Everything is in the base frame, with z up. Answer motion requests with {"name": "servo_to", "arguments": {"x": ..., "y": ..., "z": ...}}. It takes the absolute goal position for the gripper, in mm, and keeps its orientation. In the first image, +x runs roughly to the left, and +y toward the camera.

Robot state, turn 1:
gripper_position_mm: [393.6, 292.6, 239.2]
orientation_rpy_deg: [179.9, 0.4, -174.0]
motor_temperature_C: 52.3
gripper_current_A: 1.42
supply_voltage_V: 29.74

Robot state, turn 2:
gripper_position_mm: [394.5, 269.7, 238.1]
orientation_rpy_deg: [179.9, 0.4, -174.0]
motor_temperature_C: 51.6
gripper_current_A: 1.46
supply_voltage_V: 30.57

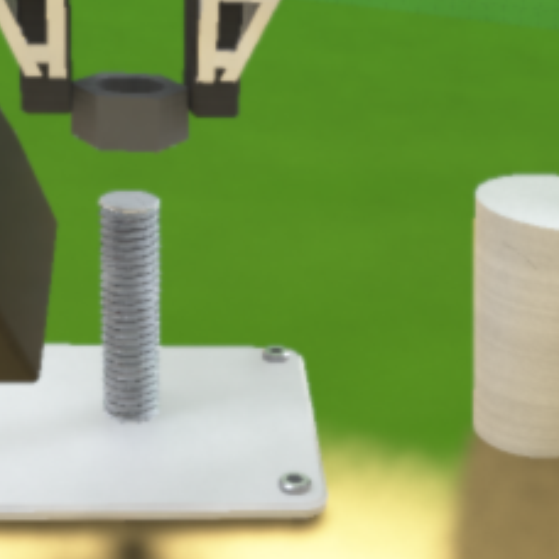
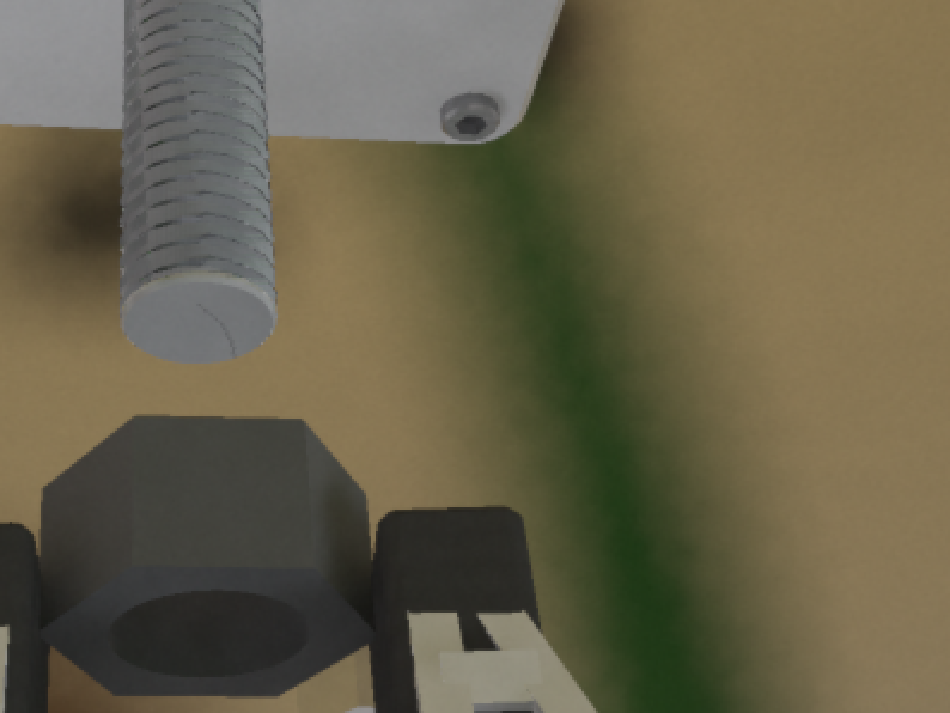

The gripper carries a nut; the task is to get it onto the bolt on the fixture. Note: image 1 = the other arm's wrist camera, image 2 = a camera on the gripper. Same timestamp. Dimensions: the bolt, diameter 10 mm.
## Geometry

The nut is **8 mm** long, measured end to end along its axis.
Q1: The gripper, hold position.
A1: {"name": "servo_to", "arguments": {"x": 394.5, "y": 269.7, "z": 238.1}}

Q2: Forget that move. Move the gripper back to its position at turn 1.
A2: {"name": "servo_to", "arguments": {"x": 393.6, "y": 292.6, "z": 239.2}}
